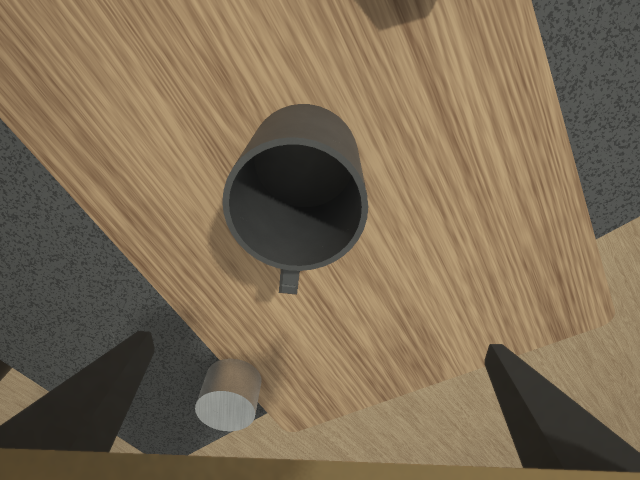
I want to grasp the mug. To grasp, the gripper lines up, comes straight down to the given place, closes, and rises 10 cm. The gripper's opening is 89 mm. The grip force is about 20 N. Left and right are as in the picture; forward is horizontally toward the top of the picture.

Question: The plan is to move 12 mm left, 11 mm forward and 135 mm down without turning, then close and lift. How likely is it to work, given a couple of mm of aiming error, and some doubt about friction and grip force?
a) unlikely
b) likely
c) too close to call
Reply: c

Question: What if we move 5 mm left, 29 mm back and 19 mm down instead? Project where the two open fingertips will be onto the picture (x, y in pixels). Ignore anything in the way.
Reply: [175, 365] and [436, 375]

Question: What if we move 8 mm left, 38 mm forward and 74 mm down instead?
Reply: [185, 130] and [418, 137]
